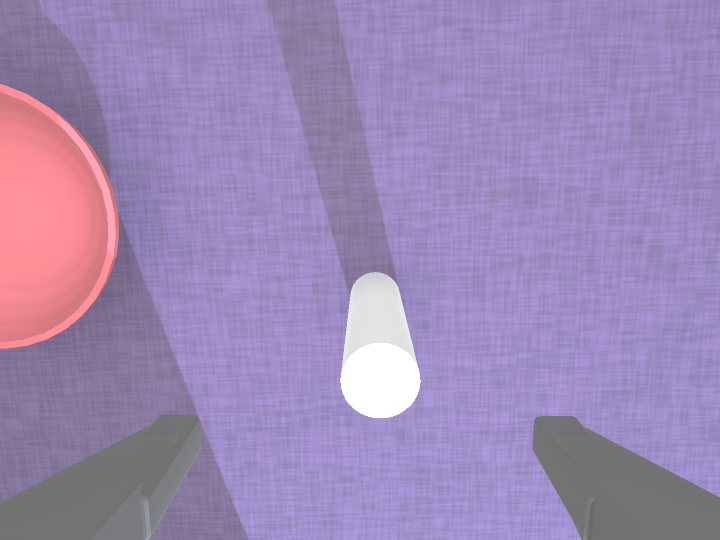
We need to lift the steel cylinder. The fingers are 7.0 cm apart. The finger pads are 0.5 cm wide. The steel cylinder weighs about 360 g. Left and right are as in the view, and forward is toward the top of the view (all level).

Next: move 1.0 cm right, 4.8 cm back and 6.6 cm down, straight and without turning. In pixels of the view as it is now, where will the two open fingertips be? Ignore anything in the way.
[293, 468] and [497, 469]

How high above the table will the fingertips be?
8.6 cm

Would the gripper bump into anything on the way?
No
